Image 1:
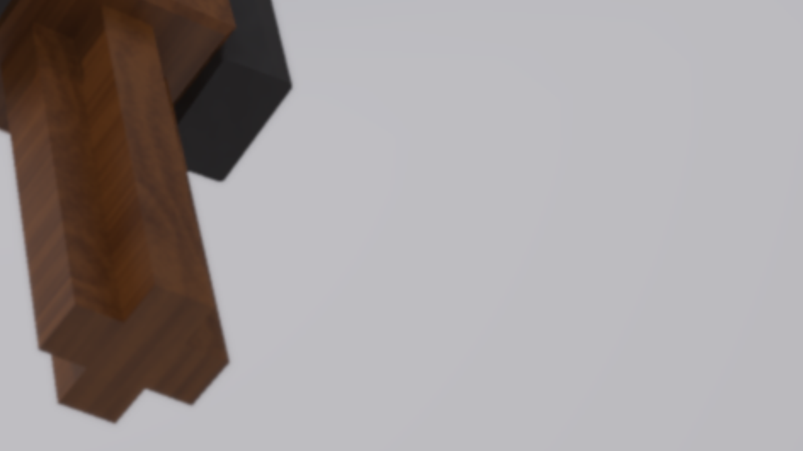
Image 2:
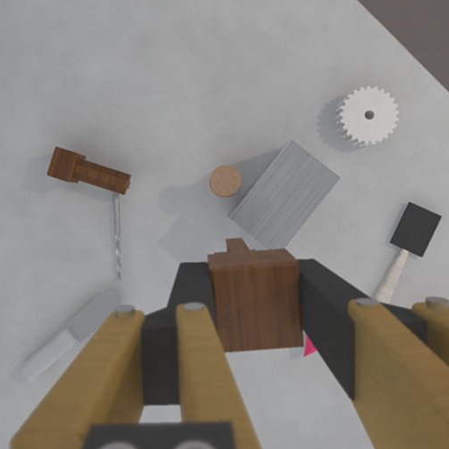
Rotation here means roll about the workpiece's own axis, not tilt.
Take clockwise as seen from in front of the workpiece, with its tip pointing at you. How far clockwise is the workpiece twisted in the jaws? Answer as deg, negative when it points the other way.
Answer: 3

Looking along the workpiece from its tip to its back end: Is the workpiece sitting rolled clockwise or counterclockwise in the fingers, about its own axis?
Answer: clockwise

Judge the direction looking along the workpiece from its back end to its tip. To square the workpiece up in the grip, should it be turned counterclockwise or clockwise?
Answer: clockwise

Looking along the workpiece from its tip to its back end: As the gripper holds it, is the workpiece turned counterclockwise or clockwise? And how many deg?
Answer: 3 degrees clockwise
